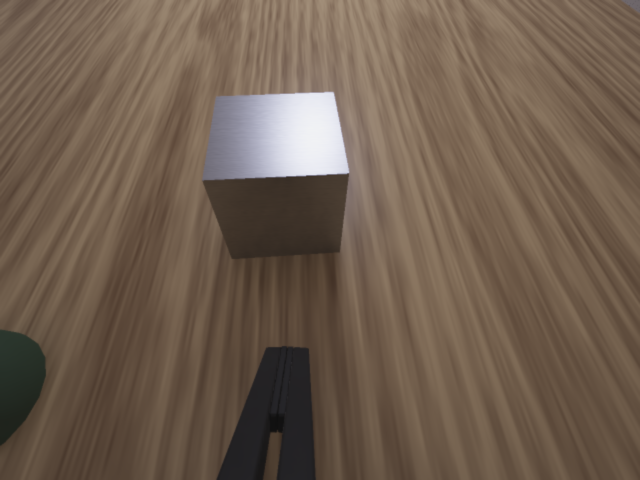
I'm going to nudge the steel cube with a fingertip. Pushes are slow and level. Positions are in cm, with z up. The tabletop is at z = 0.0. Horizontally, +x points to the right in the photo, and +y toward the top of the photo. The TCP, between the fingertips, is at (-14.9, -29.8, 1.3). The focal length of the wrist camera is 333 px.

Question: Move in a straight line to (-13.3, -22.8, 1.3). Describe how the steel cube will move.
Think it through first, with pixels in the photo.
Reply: The push goes from (287, 353) to (329, 205).
In the photo, it goes mostly up.
The center of mass is at (281, 178). Projected to the push's height, it's at (283, 196).
The push's line passes right of the center of mass.
Pushing up, right of the center of mass, turns it counterclockwise.
Answer: It slides, and turns counterclockwise by about 25° (seen from above).

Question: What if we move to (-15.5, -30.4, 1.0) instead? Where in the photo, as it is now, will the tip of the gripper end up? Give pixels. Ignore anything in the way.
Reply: (268, 371)

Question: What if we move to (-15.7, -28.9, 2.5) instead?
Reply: (262, 315)
